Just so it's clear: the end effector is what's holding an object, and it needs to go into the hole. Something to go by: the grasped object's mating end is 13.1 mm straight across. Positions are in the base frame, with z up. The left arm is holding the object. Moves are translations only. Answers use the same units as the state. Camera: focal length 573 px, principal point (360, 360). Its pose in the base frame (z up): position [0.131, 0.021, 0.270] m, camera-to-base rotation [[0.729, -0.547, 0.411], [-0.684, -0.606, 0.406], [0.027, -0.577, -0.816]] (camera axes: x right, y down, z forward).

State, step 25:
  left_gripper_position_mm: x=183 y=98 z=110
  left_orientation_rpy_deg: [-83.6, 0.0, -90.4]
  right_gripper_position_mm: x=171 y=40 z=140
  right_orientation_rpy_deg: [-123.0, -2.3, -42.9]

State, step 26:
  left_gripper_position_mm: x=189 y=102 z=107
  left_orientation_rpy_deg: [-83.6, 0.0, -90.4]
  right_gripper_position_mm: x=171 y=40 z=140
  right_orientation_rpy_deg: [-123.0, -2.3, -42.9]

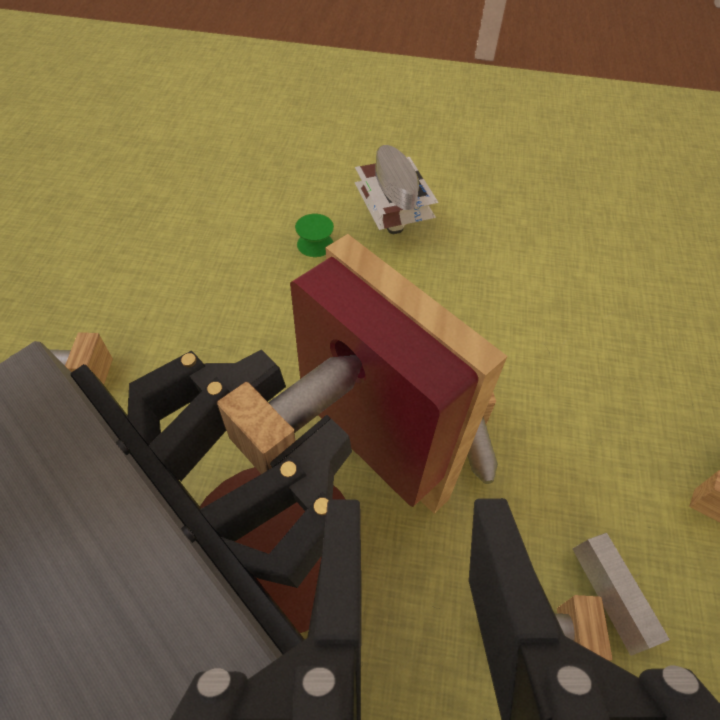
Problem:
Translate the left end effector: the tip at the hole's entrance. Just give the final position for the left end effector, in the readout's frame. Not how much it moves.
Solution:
x=189 y=107 z=101
